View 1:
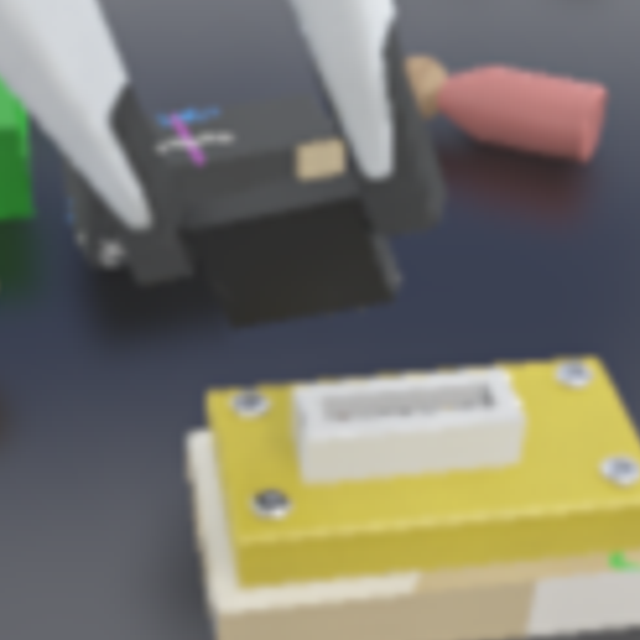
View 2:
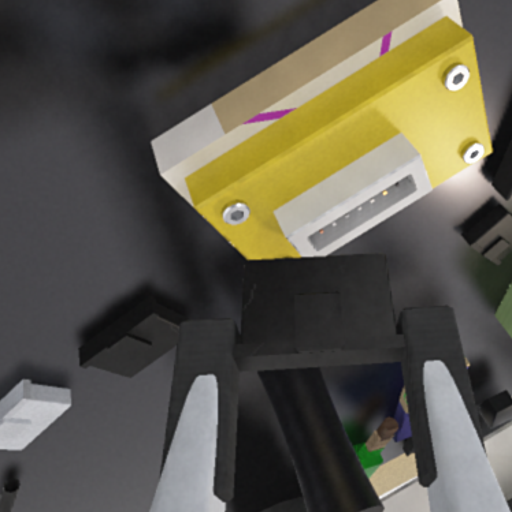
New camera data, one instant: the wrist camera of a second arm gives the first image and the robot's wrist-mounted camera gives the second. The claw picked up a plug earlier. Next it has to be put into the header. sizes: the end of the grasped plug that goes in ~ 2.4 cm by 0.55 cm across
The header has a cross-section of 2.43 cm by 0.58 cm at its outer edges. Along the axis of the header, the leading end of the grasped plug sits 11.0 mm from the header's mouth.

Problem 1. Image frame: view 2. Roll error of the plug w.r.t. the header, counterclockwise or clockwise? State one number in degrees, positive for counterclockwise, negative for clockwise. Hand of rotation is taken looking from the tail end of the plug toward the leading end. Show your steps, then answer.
Across its leading end, its midline runs from [246, 267] to [384, 260]
Matched to the header, that would run from [253, 279] to [381, 246]
So it's rolled about 21° clockwise
So: -21
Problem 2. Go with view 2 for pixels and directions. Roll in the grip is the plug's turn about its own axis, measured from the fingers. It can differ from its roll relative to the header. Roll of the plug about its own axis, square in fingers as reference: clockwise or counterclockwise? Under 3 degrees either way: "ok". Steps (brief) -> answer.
Across its leading end, its midline runs from [246, 267] to [384, 260]
Square in the fingers, that would run from [246, 267] to [384, 260]
So it's rolled about 0°
So: ok
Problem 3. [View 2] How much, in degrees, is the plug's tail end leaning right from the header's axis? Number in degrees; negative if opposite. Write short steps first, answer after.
Leading end at [315, 263]
10 mm back along its center line: [318, 316]
If it were straight, that would be at [338, 308]
The difference has a component of 21.9 px left
At about 6.22 px/mm, that's 21.9 / 6.22 = 3.5 mm
Its tail end leans asin(3.5 / 10) = 20° that way, so its leading end points right
So: -20
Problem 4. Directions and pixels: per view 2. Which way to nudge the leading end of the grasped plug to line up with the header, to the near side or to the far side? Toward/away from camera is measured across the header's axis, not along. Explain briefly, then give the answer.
View 2: leading end at [315, 263], header at [362, 213]
View 1: leading end at [314, 305], header at [407, 401]
Let g be the gap along the axis, d the offset away from view 2's camera, and s the offset to the right in view 2
s ≈ -12.3 mm
In view 2 it looks 2.9 mm out along the axis: 0.78 g + 0.62 d + 0.05 s = 2.9
In view 1 it looks 12.1 mm out along the axis: 0.81 g - 0.58 d + 0.13 s = 12.1
Solving: g = 11.0 mm, d = -8.2 mm
So: Far side
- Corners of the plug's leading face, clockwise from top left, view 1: [239, 306], [401, 277], [394, 304], [231, 332]
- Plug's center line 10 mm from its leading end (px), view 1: [289, 245]
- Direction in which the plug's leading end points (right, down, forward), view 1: [0.35, 0.60, 0.72]
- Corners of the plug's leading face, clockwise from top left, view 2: [243, 259], [385, 251], [383, 268], [248, 275]
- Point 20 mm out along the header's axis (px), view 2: [411, 288]
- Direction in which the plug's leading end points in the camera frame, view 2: [-0.07, -0.80, 0.60]
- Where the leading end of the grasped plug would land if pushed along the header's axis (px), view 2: [294, 221]
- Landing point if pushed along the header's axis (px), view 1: [312, 372]
